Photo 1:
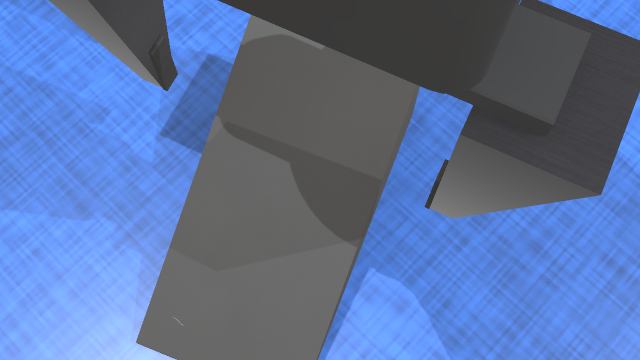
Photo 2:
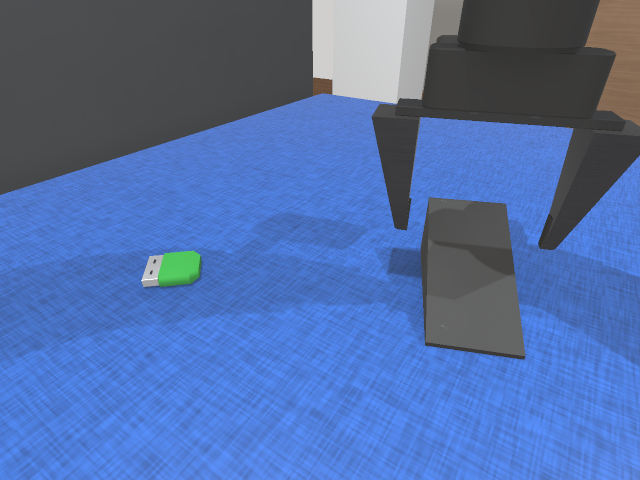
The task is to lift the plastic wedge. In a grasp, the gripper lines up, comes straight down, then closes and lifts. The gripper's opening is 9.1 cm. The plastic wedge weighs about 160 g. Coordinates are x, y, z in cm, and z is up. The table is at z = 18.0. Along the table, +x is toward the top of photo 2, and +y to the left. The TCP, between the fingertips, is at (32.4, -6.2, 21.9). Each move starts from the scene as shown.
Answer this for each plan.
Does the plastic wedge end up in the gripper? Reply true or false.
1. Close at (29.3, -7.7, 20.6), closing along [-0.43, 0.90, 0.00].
false
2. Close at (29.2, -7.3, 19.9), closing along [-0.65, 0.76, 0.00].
false
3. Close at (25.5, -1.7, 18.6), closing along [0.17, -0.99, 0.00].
false
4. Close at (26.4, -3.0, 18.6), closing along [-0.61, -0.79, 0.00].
false
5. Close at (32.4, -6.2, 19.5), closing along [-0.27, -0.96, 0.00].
true
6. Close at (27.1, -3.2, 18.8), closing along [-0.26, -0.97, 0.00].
false
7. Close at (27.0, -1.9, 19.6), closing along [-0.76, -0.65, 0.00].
false
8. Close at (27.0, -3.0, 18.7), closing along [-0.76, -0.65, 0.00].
false
